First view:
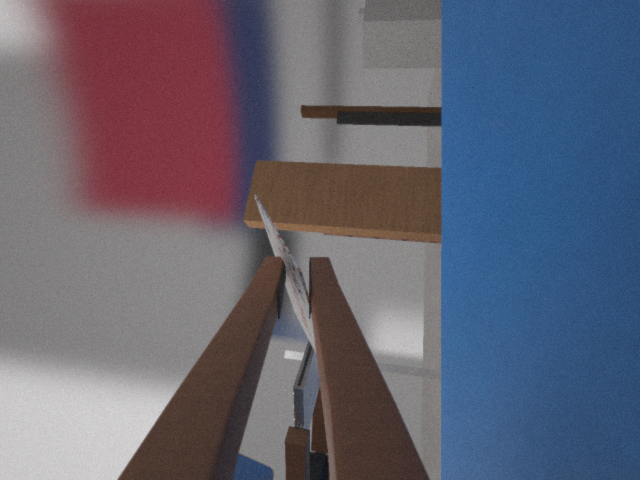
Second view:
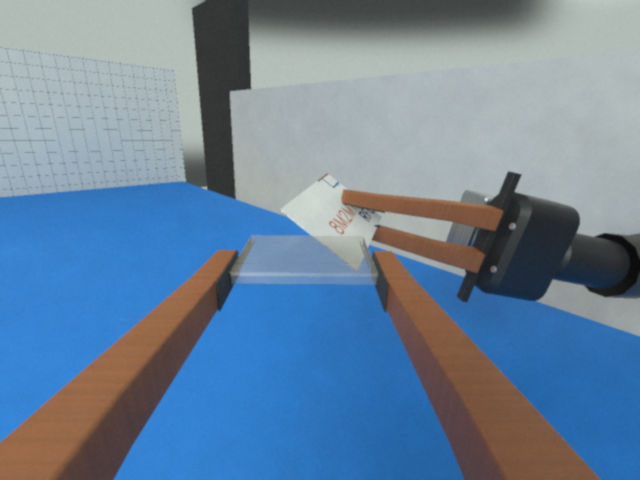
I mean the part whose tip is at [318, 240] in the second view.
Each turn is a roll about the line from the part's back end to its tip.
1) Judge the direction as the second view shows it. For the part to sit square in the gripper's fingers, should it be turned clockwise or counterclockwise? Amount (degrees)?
24° counterclockwise
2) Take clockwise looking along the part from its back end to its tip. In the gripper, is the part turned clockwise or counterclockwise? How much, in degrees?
24° counterclockwise
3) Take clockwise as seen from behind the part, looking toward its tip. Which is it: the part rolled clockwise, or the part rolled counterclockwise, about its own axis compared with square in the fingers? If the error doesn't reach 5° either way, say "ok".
counterclockwise
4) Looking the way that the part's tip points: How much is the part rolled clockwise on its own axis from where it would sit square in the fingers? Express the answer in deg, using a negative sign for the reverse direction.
-24
